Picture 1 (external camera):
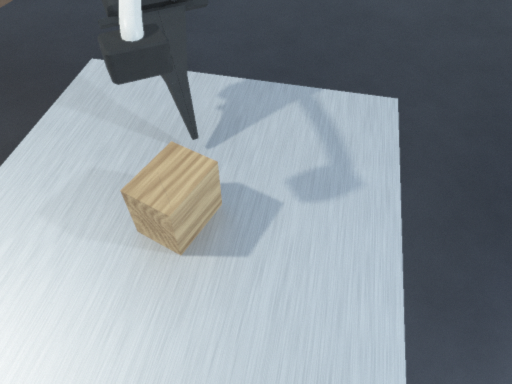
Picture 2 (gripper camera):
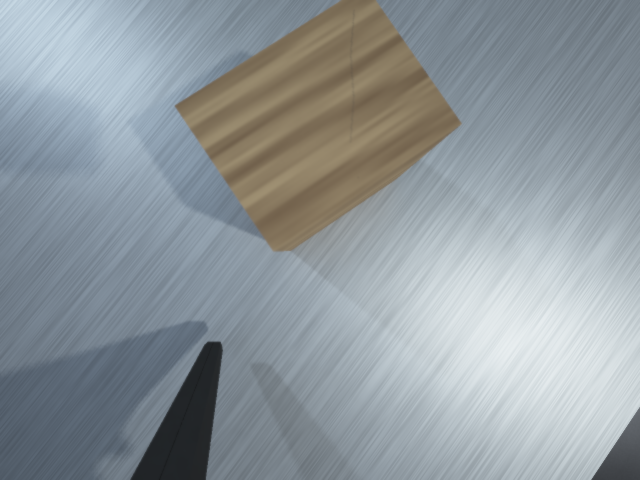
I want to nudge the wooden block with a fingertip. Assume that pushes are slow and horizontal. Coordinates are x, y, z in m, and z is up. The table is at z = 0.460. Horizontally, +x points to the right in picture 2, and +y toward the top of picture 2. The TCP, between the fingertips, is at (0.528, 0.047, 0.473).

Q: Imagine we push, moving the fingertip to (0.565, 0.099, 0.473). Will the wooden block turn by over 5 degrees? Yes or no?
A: Yes
